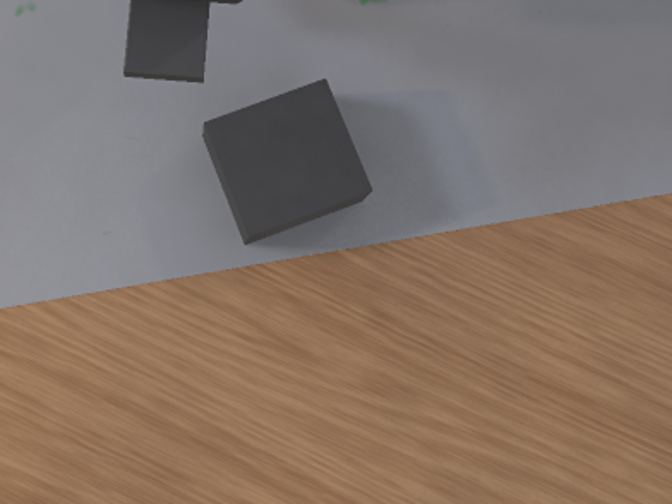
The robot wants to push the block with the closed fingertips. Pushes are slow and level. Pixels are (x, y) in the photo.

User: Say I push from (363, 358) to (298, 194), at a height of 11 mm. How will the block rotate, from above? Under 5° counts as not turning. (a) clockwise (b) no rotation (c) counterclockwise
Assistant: b
